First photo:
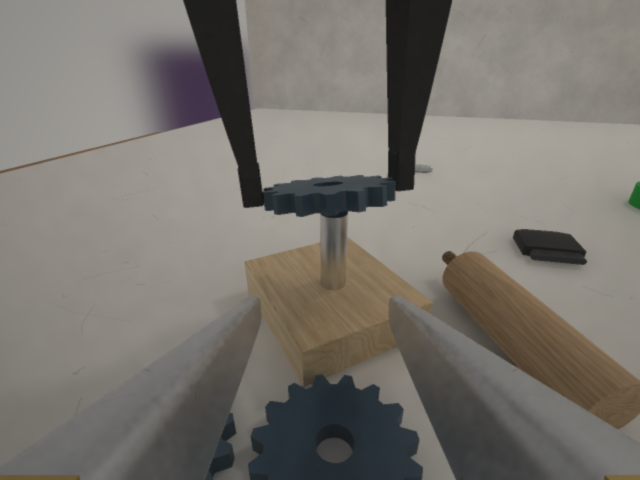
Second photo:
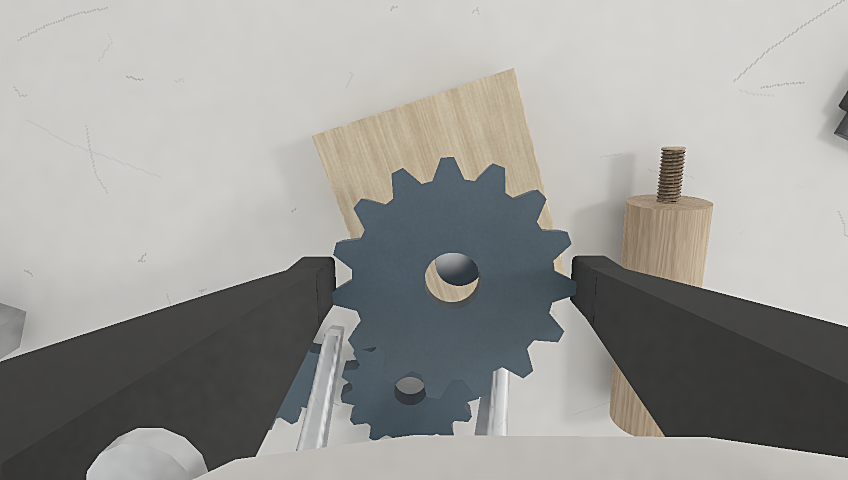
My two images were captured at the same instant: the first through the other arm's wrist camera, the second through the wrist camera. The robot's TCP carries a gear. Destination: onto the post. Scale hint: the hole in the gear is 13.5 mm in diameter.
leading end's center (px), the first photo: (329, 201)
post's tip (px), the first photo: (334, 212)
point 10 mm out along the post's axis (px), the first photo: (334, 191)
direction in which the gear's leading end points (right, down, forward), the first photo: [0.08, 0.95, 0.30]
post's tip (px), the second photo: (459, 263)
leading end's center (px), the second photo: (451, 275)
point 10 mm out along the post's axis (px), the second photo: (463, 276)
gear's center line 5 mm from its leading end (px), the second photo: (452, 279)
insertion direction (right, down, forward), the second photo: [-0.02, -0.28, 0.96]
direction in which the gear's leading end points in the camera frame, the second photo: [0.03, -0.09, 1.00]
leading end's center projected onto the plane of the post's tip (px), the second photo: (450, 267)
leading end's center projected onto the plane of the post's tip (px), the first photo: (329, 213)
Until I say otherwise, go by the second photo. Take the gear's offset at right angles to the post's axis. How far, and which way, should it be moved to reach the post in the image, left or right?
2.7 mm right
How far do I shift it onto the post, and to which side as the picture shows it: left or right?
2.7 mm to the right
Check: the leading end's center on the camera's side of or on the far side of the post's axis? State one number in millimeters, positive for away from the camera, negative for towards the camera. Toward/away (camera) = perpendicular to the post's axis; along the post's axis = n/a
+0.6
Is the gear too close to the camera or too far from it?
Too far
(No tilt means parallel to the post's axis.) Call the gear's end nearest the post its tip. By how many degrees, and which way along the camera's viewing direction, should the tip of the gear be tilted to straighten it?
12° toward the camera
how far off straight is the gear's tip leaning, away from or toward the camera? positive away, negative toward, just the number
+12°
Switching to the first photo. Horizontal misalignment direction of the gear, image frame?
left
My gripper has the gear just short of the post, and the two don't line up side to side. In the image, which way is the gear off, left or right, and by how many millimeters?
Left, 2.2 mm
